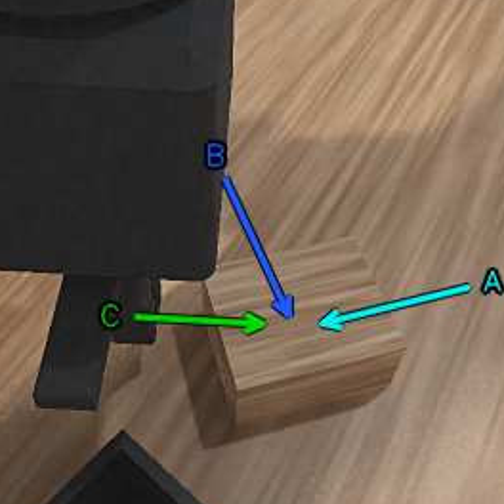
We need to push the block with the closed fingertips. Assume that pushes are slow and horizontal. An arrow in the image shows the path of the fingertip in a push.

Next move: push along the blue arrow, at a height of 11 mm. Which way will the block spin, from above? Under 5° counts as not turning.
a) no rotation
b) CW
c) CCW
a
